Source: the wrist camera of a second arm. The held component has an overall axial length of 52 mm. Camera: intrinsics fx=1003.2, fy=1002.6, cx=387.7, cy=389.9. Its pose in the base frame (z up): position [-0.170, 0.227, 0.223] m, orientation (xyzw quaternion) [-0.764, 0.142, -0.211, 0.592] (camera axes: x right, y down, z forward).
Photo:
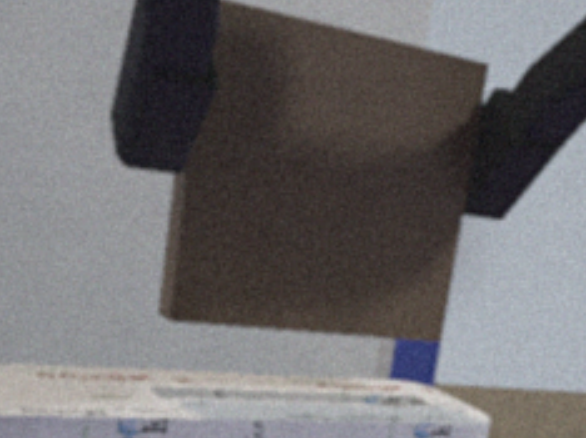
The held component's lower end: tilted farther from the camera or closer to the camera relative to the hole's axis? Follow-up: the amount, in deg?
closer, 1 deg

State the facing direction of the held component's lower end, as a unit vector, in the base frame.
[-0.01, -0.01, -1.00]

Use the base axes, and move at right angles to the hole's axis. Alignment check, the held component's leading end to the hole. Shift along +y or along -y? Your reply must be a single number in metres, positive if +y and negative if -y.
0.000

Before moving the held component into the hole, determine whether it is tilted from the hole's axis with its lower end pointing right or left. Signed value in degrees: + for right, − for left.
0

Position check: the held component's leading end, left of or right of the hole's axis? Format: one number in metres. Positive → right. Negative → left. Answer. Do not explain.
0.000

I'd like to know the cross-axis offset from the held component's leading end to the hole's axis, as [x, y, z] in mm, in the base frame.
[0.0, 0.0, 0.0]

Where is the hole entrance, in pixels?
(298, 396)

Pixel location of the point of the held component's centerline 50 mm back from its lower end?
(348, 43)

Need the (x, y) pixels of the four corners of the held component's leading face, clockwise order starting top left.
(157, 314), (423, 335), (441, 342), (168, 321)

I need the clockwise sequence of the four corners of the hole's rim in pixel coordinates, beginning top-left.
(148, 386), (414, 395), (432, 405), (159, 397)

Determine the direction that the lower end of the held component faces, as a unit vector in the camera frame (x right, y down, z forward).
[-0.16, 0.97, 0.20]

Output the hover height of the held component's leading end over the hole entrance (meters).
0.013 m

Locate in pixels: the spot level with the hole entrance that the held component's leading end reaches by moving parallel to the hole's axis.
(298, 396)

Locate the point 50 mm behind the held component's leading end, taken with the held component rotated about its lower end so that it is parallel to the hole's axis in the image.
(347, 42)
